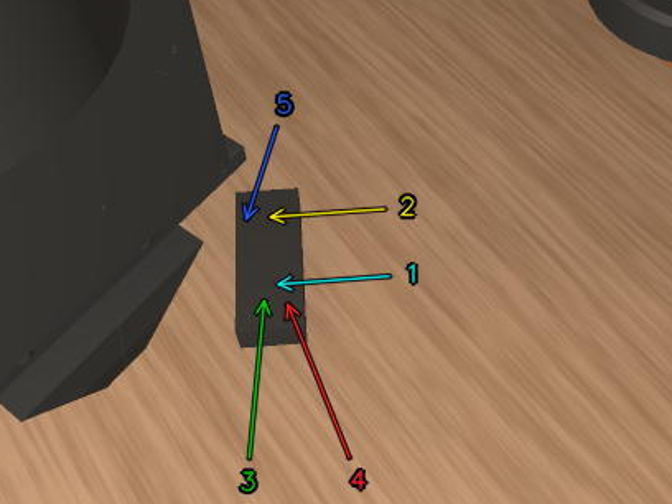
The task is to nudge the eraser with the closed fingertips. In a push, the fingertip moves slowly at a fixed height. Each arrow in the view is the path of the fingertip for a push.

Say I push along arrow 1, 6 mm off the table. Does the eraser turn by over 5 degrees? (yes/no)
yes
